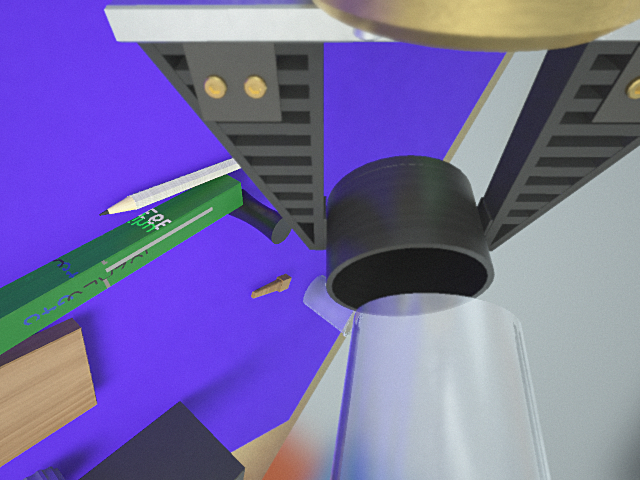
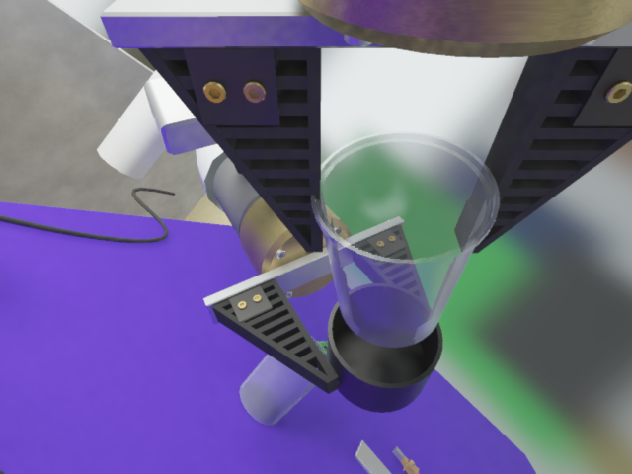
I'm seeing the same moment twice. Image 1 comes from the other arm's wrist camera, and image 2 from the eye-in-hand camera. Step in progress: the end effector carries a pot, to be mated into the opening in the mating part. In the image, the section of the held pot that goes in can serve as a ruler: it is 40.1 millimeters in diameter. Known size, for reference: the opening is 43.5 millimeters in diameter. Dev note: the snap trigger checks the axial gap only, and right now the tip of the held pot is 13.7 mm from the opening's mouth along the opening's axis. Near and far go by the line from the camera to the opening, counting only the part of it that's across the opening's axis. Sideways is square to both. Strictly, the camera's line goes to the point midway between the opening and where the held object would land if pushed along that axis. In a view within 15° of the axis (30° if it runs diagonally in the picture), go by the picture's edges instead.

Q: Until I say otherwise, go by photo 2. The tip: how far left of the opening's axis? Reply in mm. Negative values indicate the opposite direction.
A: +1.6
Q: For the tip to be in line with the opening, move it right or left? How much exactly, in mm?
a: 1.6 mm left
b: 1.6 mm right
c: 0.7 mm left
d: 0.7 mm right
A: b
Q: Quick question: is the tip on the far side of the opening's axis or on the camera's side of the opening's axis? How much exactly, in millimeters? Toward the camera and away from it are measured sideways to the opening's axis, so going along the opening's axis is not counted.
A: 6.5 mm to the far side
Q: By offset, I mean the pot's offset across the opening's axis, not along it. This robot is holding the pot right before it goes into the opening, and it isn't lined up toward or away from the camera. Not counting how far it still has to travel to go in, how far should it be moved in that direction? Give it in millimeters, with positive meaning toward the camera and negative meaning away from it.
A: +6.5 mm
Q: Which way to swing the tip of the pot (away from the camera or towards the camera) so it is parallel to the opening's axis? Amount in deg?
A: 6 degrees towards
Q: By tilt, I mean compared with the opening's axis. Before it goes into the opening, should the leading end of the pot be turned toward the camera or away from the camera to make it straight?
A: toward
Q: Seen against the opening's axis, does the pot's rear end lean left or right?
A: Left
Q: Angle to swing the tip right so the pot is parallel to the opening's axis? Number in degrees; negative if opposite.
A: -4
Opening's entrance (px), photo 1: (406, 286)
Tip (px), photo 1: (432, 326)
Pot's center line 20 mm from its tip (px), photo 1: (433, 411)
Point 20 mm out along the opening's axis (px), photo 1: (415, 357)
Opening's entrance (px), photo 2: (384, 330)
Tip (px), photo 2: (389, 298)
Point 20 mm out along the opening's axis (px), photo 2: (392, 304)
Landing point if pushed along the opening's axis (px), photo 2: (384, 315)
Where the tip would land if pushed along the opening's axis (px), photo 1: (424, 278)
